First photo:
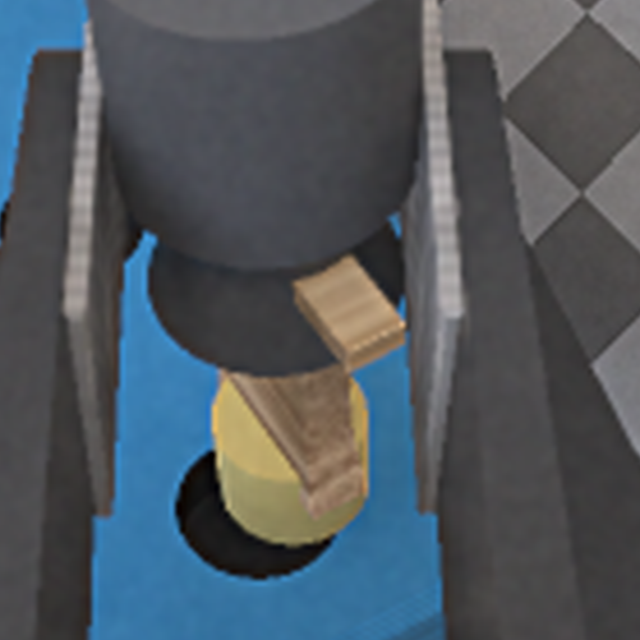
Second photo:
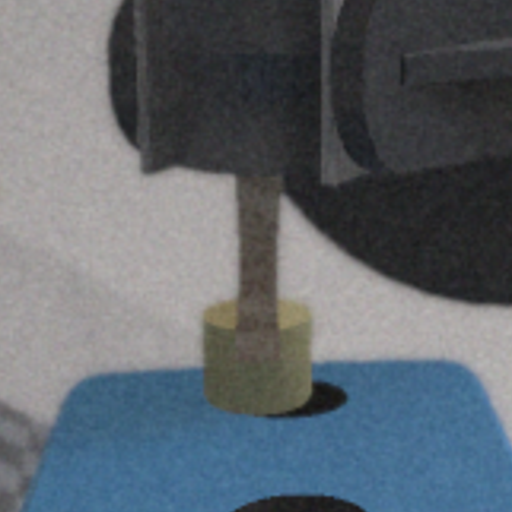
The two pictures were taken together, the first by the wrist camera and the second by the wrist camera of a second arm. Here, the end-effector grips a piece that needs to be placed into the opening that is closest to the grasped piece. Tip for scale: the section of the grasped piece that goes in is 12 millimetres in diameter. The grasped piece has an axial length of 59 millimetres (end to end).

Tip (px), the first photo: [295, 484]
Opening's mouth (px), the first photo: [258, 506]
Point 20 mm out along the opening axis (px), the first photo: [256, 363]
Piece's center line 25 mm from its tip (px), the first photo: [278, 291]
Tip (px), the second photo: [257, 395]
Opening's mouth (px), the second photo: [288, 398]
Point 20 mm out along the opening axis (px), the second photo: [284, 224]
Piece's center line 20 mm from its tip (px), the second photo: [258, 223]
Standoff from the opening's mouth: 0.5 mm
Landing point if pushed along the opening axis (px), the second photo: [257, 399]
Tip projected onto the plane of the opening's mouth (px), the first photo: [295, 487]
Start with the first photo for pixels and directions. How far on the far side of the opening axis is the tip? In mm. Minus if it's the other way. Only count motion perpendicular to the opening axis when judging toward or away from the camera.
1.8
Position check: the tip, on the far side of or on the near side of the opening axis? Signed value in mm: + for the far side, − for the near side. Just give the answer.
1.8
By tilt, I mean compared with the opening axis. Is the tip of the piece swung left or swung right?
It's swung right.
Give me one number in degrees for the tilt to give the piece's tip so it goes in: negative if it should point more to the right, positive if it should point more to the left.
+3.1°
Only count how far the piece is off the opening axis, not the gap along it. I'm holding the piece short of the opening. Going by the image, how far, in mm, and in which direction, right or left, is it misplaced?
2.9 mm, right
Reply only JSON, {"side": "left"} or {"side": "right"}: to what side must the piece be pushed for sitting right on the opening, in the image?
{"side": "left"}
